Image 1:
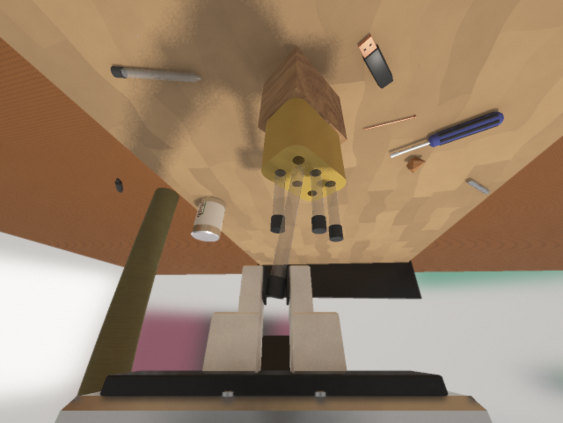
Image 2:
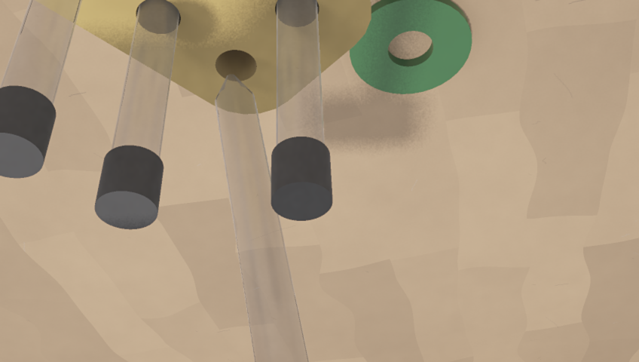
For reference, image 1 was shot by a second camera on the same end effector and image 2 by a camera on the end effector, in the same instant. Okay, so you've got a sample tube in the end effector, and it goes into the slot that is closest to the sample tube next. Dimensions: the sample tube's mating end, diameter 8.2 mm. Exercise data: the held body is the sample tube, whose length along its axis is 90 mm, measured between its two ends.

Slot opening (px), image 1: (298,160)
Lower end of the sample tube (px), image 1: (299,165)
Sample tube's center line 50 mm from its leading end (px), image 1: (287,227)
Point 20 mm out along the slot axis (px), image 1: (298,182)
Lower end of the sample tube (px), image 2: (230,77)
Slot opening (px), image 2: (236,65)
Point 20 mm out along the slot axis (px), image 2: (232,132)
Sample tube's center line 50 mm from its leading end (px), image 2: (265,269)
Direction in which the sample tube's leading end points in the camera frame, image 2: [-0.19, -0.73, 0.65]
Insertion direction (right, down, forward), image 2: [-0.03, -0.76, 0.65]
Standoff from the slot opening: 4.2 mm
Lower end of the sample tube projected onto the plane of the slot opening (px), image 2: (231,64)
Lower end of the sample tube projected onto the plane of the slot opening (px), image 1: (299,160)
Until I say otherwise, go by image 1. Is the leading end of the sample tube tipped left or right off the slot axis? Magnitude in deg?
Right, 9.1°
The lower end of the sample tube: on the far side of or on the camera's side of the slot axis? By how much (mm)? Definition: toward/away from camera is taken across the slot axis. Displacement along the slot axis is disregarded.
Far side, 0.4 mm
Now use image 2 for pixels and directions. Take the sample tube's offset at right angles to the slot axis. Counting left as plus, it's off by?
0.9 mm
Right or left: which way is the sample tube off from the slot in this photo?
It's off to the left.
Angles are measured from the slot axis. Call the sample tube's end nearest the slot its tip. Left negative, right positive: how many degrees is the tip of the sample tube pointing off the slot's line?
-8.9°
